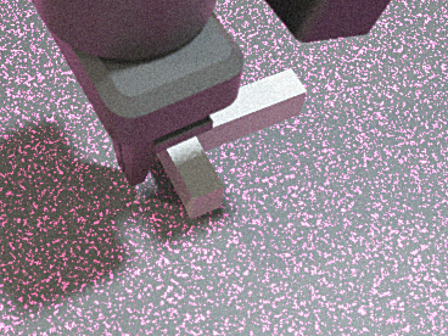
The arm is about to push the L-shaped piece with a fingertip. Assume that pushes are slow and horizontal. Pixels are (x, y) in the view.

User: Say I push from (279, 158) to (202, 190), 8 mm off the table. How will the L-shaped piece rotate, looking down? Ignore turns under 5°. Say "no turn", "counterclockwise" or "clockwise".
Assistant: clockwise
